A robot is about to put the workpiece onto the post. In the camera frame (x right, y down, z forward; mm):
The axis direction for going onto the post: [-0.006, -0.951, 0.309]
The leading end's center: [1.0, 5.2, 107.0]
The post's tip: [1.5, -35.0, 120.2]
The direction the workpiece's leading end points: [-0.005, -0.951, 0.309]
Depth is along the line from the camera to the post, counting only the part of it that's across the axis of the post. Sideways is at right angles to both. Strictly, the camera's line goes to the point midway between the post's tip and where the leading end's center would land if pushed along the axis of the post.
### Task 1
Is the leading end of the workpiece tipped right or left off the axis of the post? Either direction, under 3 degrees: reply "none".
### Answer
none
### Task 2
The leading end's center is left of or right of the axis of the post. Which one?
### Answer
left
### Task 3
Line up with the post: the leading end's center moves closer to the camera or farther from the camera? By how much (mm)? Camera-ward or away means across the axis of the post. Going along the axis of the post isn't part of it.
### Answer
farther, 0.2 mm
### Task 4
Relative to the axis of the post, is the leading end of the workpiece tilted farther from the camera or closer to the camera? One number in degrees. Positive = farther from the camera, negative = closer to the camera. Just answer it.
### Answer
0
